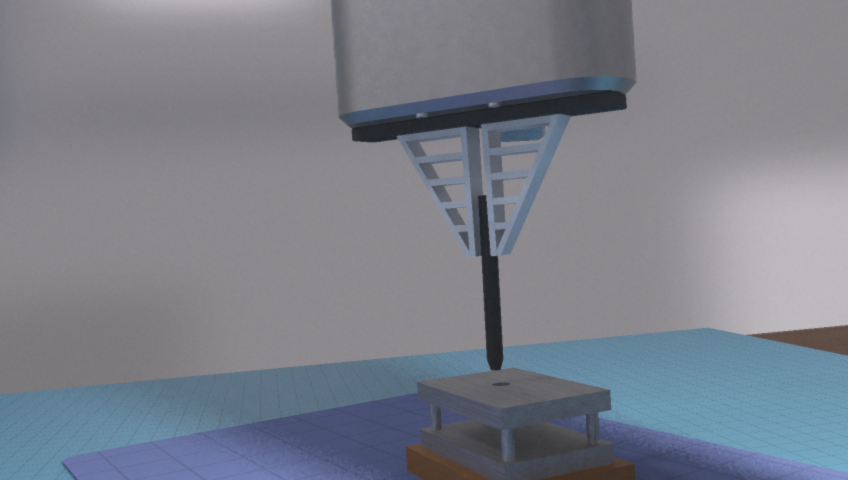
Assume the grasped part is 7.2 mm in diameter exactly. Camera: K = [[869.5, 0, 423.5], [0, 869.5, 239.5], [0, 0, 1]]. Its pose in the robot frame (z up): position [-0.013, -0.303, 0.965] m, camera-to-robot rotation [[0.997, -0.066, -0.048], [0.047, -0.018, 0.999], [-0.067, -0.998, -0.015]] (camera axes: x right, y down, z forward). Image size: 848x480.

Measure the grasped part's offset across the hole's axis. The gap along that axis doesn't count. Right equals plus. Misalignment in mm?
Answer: -1.9 mm

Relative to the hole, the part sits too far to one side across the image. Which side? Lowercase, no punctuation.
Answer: left

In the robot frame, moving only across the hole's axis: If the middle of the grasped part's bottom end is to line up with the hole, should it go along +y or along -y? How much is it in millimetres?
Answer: Unclear from this view: probably between 6.0 mm -y and 4.0 mm +y. A closer look or another angle would help.

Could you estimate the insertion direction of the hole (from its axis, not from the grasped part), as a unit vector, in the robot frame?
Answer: [0.00, 0.00, -1.00]

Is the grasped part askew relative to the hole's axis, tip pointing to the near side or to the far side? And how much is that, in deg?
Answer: 0 degrees

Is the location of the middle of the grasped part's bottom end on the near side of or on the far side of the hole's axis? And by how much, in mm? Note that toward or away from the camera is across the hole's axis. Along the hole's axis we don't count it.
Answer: Can't tell exactly from this view: probably between 5.0 mm to the near side and 5.0 mm to the far side. I'd look again from closer, or from another side.

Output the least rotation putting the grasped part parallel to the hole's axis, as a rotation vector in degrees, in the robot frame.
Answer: [0, -1, 0]

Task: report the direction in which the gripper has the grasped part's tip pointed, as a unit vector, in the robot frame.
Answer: [-0.01, 0.01, -1.00]

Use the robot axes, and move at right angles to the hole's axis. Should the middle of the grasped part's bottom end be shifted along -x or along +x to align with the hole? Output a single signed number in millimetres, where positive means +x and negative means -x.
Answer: 1.8
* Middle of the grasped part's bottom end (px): [495, 369]
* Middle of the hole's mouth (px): [501, 384]
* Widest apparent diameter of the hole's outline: 18 px
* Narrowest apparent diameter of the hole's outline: 3 px
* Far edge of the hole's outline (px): [500, 382]
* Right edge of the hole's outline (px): [510, 383]
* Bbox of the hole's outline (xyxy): [491, 382, 510, 386]
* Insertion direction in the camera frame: [0.07, 1.00, 0.02]
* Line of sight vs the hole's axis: 79 degrees
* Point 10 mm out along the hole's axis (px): [499, 360]
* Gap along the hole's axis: 5.8 mm
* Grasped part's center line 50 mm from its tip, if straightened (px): [488, 253]
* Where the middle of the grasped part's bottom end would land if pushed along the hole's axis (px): [496, 383]
